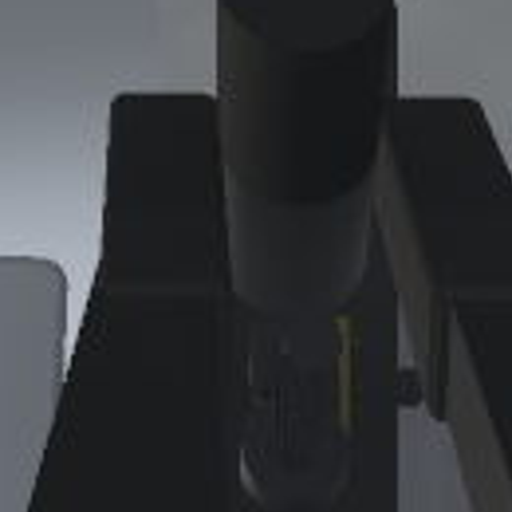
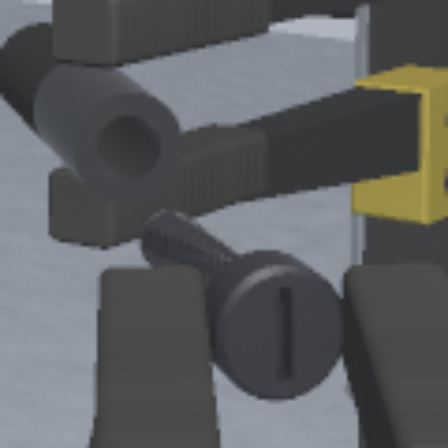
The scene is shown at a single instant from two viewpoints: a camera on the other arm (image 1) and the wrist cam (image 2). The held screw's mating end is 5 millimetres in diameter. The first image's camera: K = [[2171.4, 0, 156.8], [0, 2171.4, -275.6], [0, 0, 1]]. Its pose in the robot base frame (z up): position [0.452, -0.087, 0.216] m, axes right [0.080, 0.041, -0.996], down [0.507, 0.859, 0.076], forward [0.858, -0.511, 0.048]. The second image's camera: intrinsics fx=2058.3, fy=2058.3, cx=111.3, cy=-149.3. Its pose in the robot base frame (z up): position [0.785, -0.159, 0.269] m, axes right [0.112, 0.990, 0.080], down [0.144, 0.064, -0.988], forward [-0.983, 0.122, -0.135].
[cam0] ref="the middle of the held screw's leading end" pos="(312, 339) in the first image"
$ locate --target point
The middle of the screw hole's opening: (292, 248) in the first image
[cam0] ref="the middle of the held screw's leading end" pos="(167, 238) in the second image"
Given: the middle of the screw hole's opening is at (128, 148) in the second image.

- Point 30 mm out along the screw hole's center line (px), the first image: (285, 409)
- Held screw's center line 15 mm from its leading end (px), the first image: (300, 411)
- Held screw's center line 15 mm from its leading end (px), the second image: (226, 286)
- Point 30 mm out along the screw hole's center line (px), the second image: (229, 238)
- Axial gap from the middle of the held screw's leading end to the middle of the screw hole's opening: 22.2 mm
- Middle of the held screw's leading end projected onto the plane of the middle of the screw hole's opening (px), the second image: (100, 171)
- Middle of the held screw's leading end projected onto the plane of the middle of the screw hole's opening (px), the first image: (321, 213)

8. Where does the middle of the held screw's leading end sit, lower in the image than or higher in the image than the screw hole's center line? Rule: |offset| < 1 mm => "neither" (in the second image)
Lower

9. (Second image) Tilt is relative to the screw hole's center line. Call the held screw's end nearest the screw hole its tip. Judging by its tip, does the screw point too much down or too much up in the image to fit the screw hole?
down

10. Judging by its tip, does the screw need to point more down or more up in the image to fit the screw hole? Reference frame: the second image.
up

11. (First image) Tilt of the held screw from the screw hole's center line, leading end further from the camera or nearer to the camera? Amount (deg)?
0.7° further
